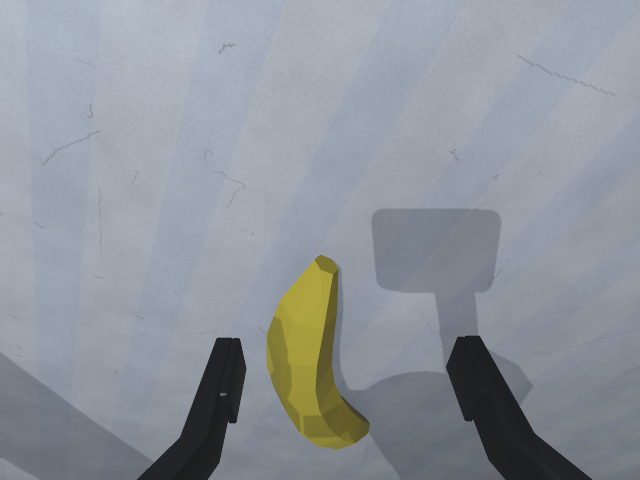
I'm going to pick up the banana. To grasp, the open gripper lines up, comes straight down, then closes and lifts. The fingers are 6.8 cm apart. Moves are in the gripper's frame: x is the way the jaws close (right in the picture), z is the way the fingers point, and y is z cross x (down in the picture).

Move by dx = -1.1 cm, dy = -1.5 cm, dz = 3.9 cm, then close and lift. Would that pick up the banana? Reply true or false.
false
